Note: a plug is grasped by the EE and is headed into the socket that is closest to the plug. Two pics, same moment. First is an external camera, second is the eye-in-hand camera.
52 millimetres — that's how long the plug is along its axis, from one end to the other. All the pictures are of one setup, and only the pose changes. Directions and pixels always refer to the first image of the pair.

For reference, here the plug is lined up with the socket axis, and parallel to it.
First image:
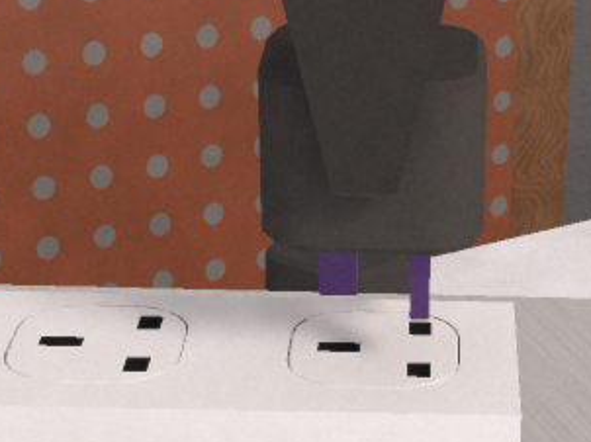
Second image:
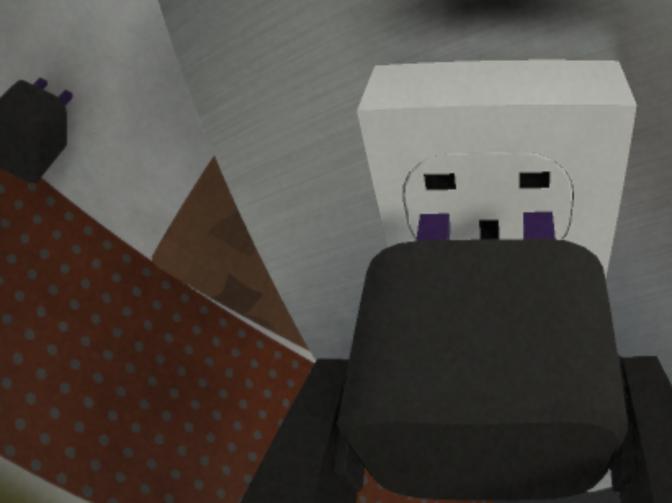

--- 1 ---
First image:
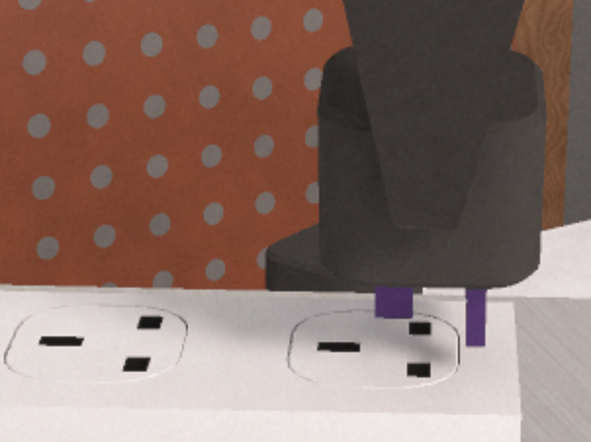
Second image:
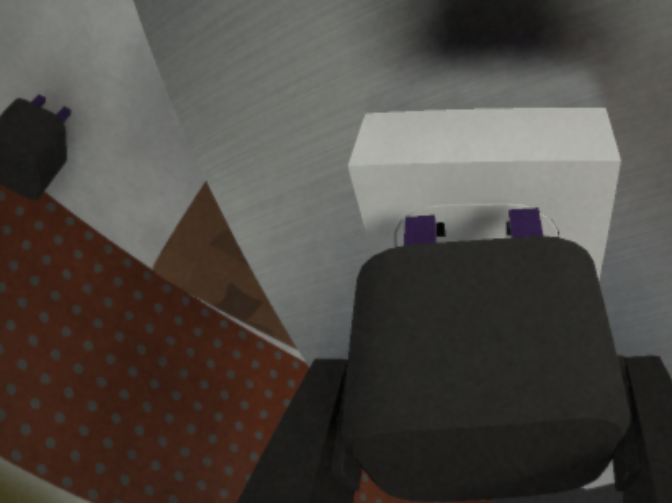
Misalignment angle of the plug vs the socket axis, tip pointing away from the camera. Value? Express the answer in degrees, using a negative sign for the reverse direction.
4
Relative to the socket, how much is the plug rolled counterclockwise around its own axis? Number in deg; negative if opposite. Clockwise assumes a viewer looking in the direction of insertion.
0
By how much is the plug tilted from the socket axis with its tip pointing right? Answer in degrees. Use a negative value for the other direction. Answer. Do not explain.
0
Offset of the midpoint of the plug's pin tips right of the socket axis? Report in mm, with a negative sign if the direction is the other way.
11.5
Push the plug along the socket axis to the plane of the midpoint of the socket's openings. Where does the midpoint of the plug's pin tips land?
(429, 349)

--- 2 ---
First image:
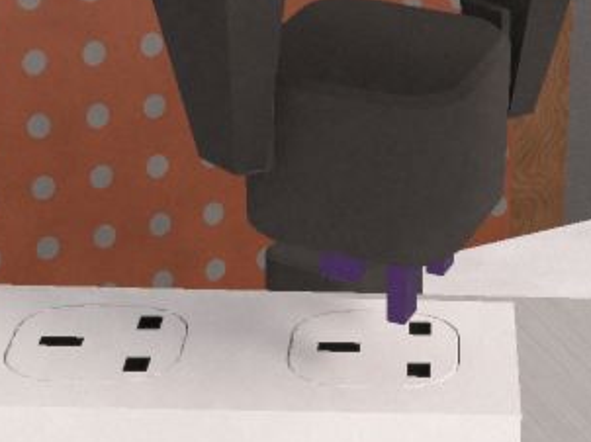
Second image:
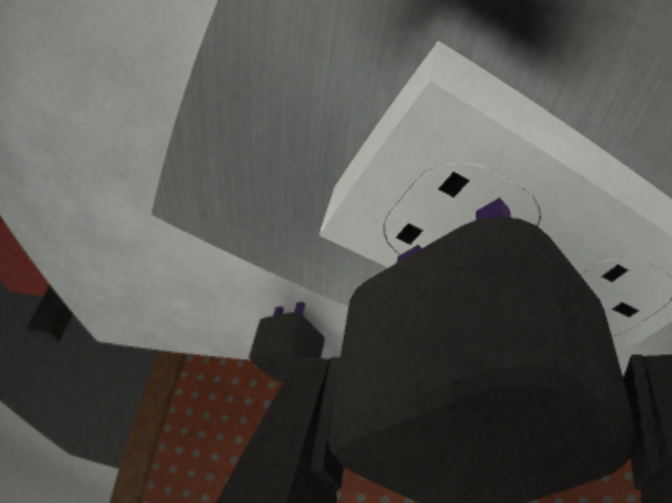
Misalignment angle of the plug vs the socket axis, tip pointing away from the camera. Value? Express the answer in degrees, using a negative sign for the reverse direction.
7
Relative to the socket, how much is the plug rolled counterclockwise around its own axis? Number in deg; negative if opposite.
-20
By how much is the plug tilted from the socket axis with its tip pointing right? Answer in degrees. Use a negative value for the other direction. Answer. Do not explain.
0
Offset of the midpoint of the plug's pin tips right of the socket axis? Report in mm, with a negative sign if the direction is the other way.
0.6
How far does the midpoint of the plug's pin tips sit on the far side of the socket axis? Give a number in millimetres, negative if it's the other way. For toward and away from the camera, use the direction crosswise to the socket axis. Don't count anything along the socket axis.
-9.2
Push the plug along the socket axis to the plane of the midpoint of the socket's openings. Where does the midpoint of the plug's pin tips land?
(377, 365)

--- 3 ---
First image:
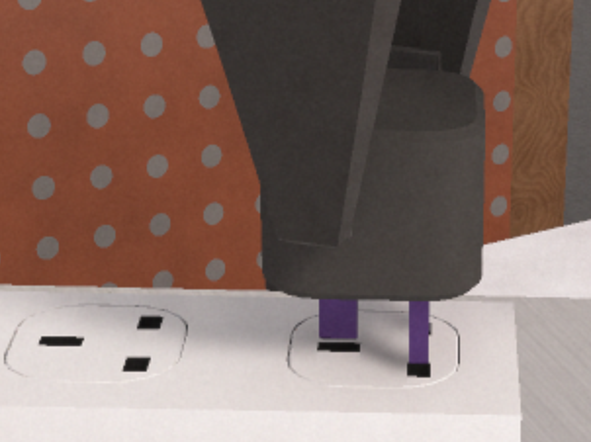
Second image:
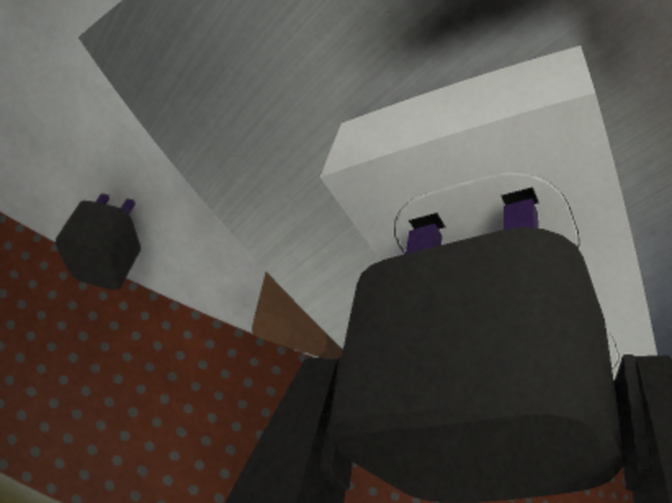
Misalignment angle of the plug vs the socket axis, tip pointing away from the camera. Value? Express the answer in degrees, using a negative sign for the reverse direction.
0
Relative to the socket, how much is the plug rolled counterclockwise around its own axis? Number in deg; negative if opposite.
0
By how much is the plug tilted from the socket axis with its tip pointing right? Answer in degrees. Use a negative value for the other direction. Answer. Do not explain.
0
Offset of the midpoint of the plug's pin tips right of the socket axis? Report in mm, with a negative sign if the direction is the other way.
0.0
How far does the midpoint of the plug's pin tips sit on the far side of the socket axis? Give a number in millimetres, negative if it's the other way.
0.0
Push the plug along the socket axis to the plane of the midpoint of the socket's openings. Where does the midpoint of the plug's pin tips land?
(374, 347)

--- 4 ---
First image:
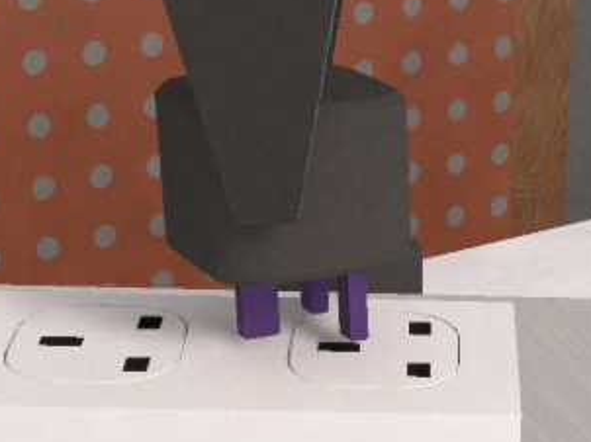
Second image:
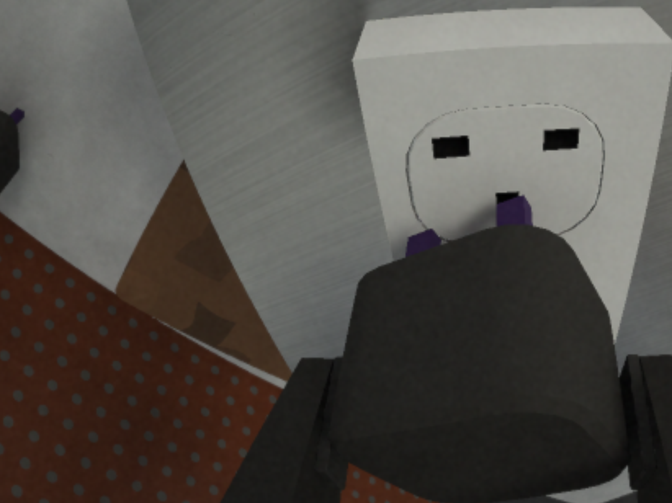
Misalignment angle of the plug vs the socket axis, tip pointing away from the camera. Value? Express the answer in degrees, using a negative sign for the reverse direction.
-6
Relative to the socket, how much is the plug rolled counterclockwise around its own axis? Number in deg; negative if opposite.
25
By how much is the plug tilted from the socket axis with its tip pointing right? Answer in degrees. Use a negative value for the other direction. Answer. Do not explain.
2
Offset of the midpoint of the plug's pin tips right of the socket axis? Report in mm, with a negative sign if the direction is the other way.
-17.2
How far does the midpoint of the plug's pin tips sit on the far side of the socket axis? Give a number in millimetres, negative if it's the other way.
5.7
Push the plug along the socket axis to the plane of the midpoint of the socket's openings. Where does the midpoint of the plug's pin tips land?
(292, 337)
